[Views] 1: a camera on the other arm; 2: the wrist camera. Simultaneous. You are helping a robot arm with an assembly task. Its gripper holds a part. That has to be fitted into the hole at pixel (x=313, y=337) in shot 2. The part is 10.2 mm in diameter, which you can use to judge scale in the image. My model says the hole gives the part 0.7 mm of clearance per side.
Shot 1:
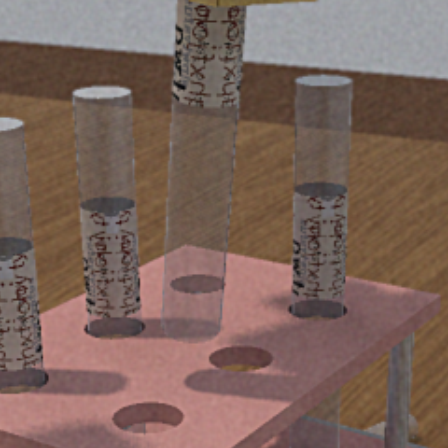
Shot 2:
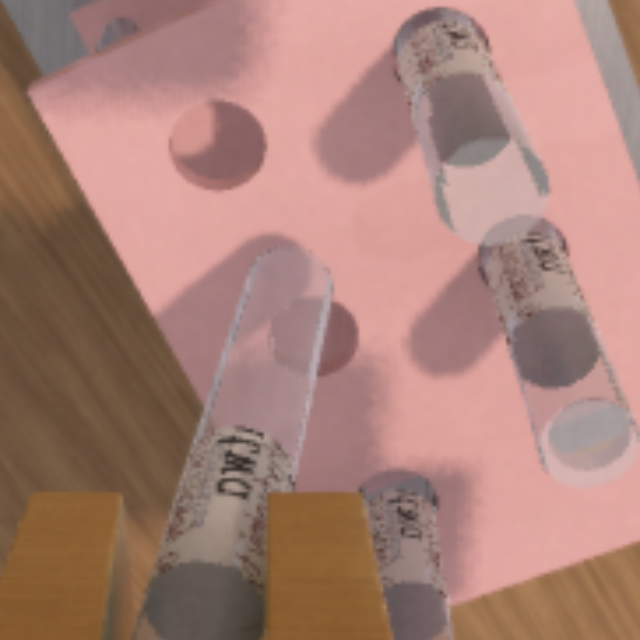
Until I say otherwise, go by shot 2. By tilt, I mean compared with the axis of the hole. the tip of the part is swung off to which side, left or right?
right

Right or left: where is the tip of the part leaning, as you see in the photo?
right

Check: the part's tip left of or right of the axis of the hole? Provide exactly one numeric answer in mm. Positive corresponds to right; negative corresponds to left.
-2.6

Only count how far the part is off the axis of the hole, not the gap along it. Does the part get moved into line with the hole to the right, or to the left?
right

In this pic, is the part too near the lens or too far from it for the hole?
Too near

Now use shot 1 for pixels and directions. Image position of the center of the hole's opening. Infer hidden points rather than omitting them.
(241, 358)

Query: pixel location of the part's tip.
(190, 330)

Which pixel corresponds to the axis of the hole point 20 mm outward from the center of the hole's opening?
(240, 251)

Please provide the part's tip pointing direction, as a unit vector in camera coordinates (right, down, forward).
[-0.07, 0.84, 0.54]

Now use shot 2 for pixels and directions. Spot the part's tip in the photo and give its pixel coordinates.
(291, 282)

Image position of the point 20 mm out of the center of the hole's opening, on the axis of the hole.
(317, 417)

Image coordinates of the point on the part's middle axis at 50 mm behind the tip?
(224, 537)

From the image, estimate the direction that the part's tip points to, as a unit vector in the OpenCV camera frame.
[0.12, -0.63, 0.77]

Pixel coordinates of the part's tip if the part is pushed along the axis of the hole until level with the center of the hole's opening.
(291, 250)

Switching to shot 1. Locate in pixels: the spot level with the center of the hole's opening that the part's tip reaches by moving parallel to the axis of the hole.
(191, 379)
